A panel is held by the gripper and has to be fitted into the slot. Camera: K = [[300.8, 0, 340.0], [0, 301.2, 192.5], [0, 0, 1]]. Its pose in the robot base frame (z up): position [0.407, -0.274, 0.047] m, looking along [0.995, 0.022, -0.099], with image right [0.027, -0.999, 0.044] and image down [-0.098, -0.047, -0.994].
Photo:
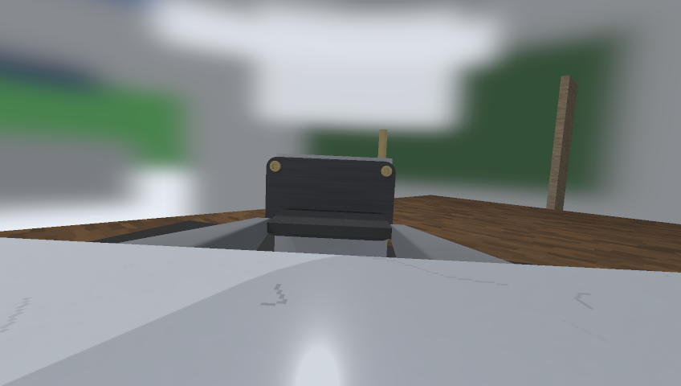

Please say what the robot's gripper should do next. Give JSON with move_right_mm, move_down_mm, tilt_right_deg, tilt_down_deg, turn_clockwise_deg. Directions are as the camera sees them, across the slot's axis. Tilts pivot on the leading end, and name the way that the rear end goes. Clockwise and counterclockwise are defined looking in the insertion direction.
{"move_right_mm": 0.4, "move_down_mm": 0.0, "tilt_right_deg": 0, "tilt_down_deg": 0, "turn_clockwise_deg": 0}
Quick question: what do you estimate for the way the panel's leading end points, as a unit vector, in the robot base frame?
[1.00, 0.00, 0.00]
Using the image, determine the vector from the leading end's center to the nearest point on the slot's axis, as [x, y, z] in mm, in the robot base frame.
[0.0, -0.4, 0.0]
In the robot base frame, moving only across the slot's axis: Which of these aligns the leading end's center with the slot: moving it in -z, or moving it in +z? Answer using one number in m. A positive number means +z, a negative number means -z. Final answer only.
0.000
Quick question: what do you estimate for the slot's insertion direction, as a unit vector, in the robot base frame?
[1.00, 0.00, 0.00]
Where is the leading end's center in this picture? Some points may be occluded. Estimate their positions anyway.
(333, 216)
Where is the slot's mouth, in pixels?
(333, 215)
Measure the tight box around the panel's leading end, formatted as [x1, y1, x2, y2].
[283, 209, 382, 223]
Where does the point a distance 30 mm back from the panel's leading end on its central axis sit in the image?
(329, 227)
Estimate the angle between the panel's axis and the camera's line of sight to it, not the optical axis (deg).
11°
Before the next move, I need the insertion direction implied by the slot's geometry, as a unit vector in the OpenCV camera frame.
[0.03, -0.10, 0.99]
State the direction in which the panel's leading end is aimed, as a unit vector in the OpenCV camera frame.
[0.03, -0.10, 0.99]
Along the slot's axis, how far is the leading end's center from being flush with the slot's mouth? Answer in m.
Unclear when looking along the axis: probably 0.000 to 0.005 m. A look from the side would settle it.
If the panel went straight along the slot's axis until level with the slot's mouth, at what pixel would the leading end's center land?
(333, 215)
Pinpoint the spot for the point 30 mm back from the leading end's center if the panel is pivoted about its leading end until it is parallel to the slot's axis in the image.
(329, 227)
